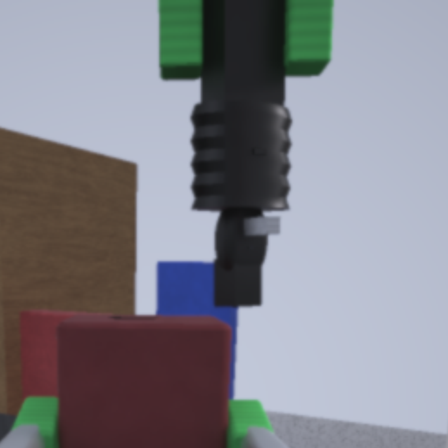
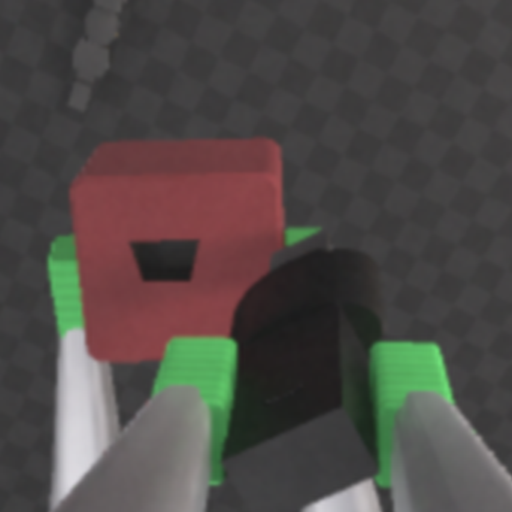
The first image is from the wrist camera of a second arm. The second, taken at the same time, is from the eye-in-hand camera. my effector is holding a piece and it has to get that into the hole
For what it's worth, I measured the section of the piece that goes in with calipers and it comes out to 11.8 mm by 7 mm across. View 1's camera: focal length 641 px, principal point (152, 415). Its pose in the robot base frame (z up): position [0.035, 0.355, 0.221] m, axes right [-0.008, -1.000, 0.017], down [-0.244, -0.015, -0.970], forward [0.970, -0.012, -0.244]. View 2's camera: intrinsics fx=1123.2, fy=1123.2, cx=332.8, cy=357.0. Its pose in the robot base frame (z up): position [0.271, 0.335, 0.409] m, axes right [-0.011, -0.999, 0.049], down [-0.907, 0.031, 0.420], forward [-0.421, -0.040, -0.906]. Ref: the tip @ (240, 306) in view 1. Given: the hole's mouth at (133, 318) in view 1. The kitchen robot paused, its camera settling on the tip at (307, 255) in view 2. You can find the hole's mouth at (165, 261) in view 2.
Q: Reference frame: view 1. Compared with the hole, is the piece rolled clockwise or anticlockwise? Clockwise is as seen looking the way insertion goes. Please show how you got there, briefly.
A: Across its tip, its midline runs from (222, 307) to (258, 305)
Matched to the hole, that would run from (218, 306) to (261, 305)
So it's rolled about 26° anticlockwise
Final answer: anticlockwise
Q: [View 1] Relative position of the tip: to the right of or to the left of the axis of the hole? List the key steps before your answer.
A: Tip at (240, 306), hole at (133, 318)
Gap along the axis ≈ 3.3 mm
Pushed straight in, it lands at (239, 319)
Its miss has a component of 106.3 px to the right
Scale that way ≈ 3.95 px/mm
Offset = 106.3 / 3.95 = 26.9 mm
Final answer: right
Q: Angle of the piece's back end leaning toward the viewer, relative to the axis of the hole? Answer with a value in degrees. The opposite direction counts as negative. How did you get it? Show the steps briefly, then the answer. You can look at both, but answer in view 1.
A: If it were straight, the piece would be seen about 88° from end-on
It's seen about 86° from end-on
Its back end leans 88 - 86 = 2° toward the viewer, so its tip points away from the viewer
Final answer: 2
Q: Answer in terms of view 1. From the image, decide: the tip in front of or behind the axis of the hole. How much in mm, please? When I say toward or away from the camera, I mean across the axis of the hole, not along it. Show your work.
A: View 1: tip at (240, 306), hole at (133, 318)
View 2: tip at (307, 255), hole at (165, 261)
Let g be the gap along the axis, d the offset away from view 1's camera, and s the offset to the right in view 1
s ≈ 26.9 mm
In view 1 it looks 3.3 mm out along the axis: 1.0 g + 0.06 d = 3.3
In view 2 it looks -8.9 mm out along the axis: 0.32 g - 0.91 d - 0.26 s = -8.9
Solving: g = 3.1 mm, d = 3.2 mm
Final answer: 3.2 mm behind
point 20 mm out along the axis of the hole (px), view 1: (134, 235)
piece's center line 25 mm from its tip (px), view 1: (241, 202)
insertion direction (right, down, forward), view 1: [-0.01, 0.98, 0.21]
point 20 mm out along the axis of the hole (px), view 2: (155, 295)
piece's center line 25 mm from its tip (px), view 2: (305, 303)
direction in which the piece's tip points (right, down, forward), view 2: [-0.01, -0.41, 0.91]
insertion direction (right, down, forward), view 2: [-0.05, -0.38, 0.92]
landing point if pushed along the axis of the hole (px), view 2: (306, 250)
